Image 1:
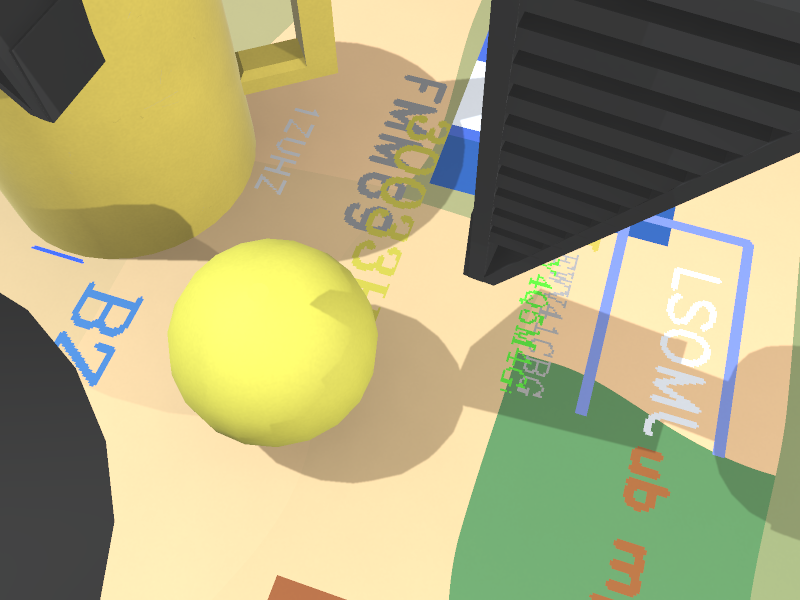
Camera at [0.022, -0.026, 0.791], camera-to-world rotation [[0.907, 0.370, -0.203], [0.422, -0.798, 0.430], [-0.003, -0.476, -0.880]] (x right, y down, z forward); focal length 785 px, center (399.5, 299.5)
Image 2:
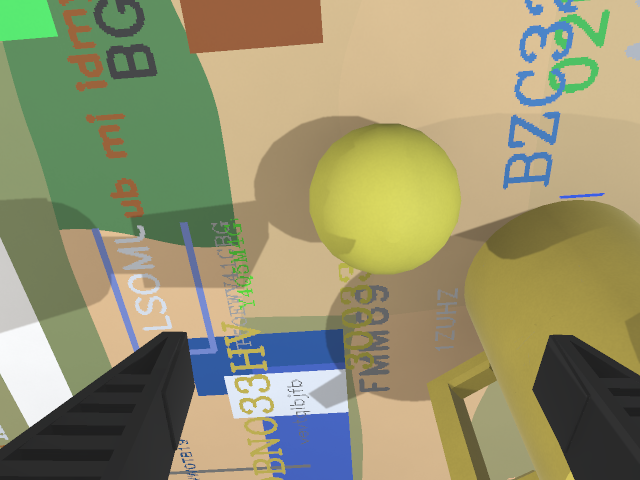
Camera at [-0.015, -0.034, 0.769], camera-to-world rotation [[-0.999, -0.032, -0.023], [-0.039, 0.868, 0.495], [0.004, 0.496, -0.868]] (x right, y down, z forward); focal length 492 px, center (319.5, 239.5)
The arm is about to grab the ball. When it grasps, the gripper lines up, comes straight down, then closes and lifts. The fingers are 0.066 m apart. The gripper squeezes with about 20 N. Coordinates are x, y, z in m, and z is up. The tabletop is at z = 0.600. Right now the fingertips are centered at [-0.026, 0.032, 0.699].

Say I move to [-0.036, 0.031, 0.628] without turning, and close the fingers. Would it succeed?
Yes.

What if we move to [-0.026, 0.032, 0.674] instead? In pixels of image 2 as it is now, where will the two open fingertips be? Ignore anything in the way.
[215, 283] and [498, 286]

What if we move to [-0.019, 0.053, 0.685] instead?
[183, 385] and [463, 388]
